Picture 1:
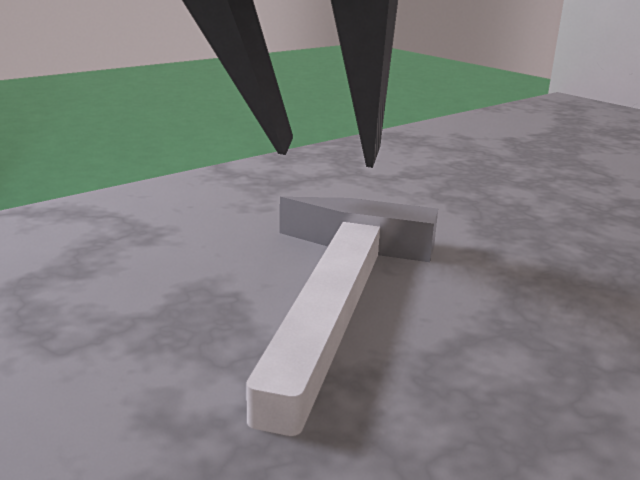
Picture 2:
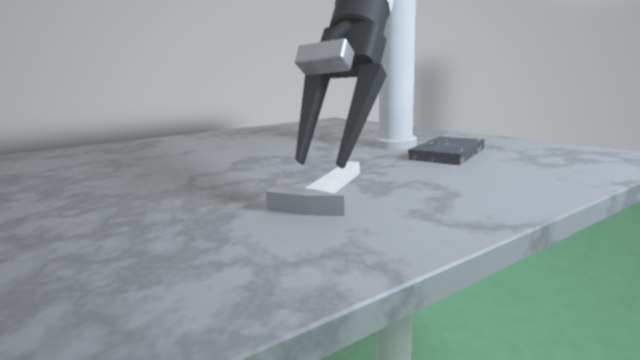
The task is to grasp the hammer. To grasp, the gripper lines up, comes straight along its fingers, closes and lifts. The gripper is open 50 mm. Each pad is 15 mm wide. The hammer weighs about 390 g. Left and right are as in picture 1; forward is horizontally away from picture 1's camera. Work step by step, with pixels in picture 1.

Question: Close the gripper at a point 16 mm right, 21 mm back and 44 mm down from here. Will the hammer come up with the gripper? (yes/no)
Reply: Open fingertips: (313, 230) and (395, 244)
Their height above the table: 13 mm
Way in: clear.
The fingers overlap it by 12 mm from their tips.
Width at the pads: 22 mm
Once gripped, the pads press on it head-on.
Weight: about 390 g
Center of mass: (366, 233)
The pads can hold that.
Answer: yes
